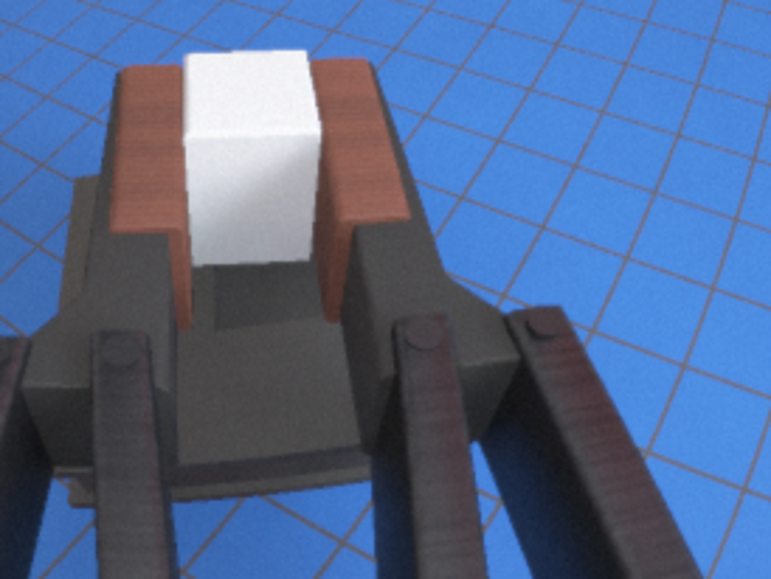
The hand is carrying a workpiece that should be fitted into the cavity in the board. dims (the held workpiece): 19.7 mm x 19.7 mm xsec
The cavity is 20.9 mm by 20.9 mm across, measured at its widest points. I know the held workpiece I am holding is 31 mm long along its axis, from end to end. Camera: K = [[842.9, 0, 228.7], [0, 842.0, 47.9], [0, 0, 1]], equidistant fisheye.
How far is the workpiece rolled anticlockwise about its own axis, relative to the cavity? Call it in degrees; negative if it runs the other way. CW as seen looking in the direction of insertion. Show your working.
Across its tip, its midline runs from [196, 224] to [298, 220]
Matched to the cavity, that would run from [196, 223] to [298, 220]
So it's rolled about 1° anticlockwise
Final answer: +1
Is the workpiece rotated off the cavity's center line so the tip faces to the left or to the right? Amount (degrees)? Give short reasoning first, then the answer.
Tip at [247, 222]
30 mm back along its center line: [248, 92]
If it were straight, that would be at [213, 97]
The difference has a component of 35.4 px to the right
At about 6.55 px/mm, that's 35.4 / 6.55 = 5.4 mm
Its tail end leans asin(5.4 / 30) = 10° that way, so its tip points to the left
Final answer: 10 degrees left
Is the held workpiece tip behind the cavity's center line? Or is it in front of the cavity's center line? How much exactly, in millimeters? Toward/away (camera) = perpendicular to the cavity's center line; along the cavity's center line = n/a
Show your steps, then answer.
Tip at [247, 222], cavity at [273, 273]
Gap along the axis ≈ 6.1 mm
Pushed straight in, it lands at [253, 243]
Its miss has a component of 34.5 px away from the viewer
Scale that way ≈ 4.34 px/mm
Offset = 34.5 / 4.34 = 7.9 mm
Final answer: 7.9 mm behind
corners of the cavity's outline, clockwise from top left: [213, 237], [325, 220], [339, 313], [215, 331]
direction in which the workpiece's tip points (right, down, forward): [0.01, 0.80, 0.60]
